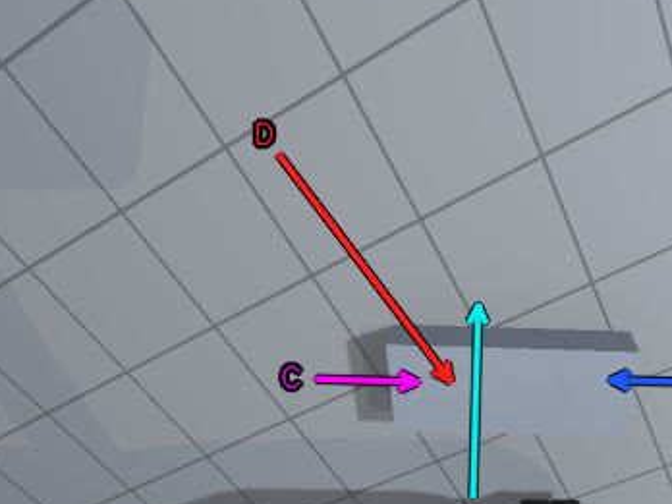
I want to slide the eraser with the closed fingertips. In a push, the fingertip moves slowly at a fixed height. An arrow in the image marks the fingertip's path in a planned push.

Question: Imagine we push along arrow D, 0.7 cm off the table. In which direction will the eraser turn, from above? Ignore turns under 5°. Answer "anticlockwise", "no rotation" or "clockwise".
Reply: anticlockwise
